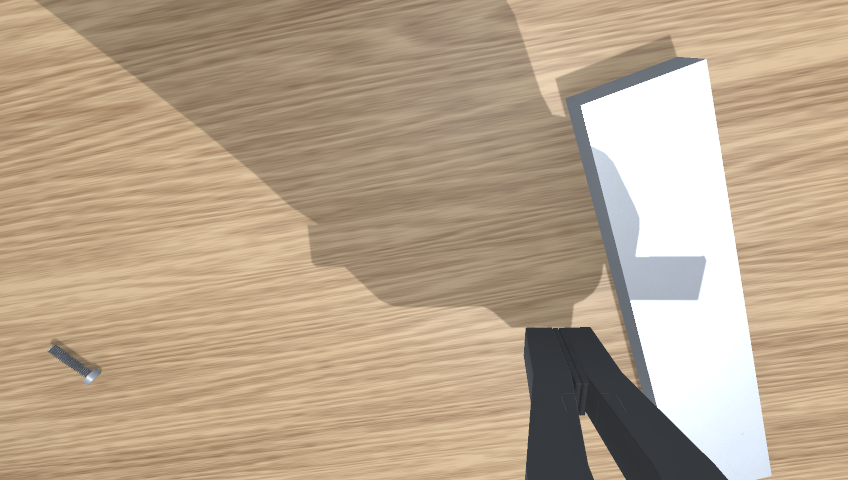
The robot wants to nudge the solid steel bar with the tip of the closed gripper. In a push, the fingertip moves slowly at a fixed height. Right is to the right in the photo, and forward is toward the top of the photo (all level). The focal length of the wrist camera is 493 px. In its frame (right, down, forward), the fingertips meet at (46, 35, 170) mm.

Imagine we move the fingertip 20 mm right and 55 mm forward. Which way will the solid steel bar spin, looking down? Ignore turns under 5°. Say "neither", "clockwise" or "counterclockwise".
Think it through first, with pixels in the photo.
The push goes from (556, 342) to (641, 187).
In the photo, it goes mostly up.
The center of mass is at (678, 306). Projected to the push's height, it's at (685, 312).
The push's line passes left of the center of mass.
Pushing up, left of the center of mass, turns it clockwise.
Answer: clockwise
